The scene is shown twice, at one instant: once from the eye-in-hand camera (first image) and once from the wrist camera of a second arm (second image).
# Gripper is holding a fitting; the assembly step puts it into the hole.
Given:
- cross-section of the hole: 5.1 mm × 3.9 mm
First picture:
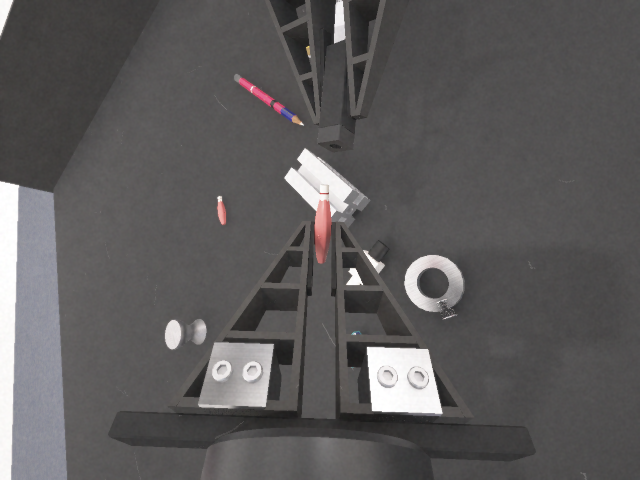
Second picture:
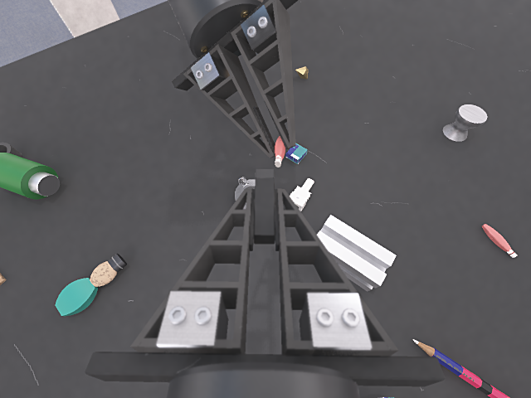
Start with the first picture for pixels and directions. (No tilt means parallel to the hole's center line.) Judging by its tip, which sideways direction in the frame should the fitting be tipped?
Right
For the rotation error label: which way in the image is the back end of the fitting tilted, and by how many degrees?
Right, 3°
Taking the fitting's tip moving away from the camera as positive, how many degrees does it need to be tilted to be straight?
17°
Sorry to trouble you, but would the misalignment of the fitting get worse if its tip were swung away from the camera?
No
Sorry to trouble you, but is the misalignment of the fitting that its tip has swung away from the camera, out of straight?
No
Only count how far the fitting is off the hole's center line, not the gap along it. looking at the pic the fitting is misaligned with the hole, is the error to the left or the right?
to the left
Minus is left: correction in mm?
3 mm
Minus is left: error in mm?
-3 mm
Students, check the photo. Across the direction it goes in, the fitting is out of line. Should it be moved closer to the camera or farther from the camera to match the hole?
Closer
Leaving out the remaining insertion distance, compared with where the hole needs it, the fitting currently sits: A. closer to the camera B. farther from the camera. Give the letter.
B
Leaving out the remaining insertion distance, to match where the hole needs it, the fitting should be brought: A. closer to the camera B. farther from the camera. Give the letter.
A
